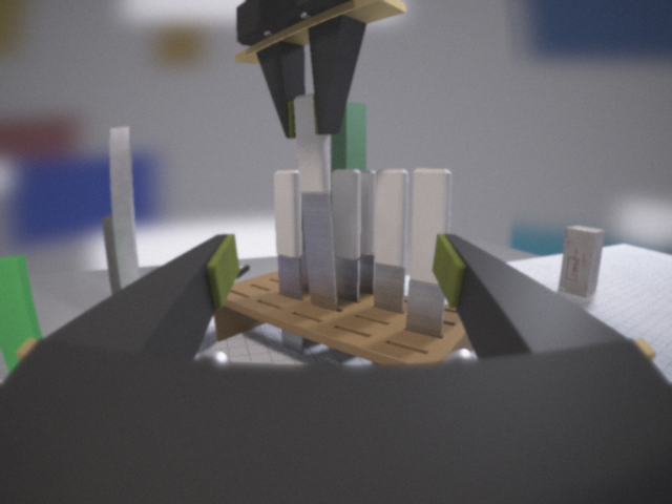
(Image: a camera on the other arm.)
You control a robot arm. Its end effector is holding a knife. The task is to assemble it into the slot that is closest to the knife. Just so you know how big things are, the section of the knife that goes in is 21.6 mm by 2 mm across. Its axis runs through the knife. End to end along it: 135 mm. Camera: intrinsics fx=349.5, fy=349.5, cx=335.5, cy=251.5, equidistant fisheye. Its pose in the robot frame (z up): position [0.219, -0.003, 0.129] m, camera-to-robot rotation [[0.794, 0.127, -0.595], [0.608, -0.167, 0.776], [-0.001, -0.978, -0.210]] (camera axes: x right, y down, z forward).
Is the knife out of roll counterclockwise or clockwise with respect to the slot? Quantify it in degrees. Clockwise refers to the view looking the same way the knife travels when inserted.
0°
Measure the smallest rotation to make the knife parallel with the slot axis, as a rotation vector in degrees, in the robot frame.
[-5, 1, 0]
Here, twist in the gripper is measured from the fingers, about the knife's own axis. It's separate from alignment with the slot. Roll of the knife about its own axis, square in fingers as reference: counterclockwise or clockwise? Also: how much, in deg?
5° counterclockwise
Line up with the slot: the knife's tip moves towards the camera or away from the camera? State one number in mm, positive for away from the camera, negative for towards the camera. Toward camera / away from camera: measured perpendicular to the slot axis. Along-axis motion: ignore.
+2.1
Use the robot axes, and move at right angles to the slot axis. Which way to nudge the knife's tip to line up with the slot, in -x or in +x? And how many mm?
0.6 mm +x
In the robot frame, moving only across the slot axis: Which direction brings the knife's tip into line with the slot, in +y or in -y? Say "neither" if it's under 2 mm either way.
+y
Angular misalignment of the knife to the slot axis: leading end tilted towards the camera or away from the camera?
Away
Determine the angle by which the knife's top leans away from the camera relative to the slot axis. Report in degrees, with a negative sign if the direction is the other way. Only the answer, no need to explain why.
-3
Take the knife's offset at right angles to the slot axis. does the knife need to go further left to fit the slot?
no
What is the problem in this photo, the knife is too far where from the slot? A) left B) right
A
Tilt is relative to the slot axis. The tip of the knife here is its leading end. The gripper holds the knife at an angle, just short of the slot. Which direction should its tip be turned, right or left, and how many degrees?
Left, 3 degrees
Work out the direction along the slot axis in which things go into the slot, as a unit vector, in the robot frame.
[0.00, 0.00, -1.00]
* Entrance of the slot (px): (327, 307)
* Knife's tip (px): (323, 306)
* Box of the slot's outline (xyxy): [312, 302, 343, 312]
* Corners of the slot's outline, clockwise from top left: (312, 304), (315, 302), (343, 310), (339, 312)
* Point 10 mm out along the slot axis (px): (327, 293)
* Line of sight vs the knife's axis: 66°
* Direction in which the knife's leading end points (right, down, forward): [0.06, 0.96, 0.27]
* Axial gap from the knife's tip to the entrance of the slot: 1.1 mm
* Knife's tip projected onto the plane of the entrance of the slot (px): (323, 308)
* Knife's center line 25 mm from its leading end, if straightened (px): (323, 270)
